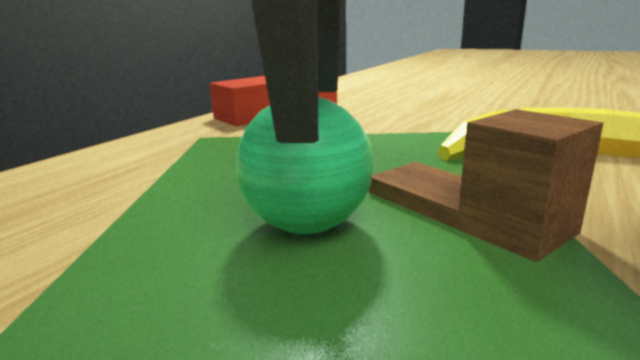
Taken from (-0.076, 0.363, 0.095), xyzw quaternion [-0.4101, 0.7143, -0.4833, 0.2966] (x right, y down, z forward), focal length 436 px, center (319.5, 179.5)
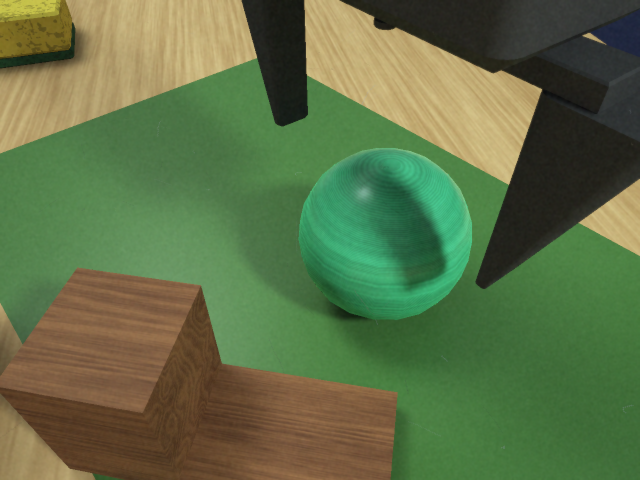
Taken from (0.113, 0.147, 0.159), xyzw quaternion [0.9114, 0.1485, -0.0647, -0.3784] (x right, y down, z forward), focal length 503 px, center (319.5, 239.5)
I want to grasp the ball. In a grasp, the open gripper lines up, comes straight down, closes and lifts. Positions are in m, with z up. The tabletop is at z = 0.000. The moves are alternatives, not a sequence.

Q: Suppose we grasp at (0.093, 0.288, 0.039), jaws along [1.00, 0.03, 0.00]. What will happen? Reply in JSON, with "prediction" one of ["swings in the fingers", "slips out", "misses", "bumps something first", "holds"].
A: {"prediction": "holds"}

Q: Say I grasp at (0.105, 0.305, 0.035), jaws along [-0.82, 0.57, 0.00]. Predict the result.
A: It slips out as the fingers close.

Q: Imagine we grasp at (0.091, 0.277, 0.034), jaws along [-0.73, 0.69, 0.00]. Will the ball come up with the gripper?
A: Yes
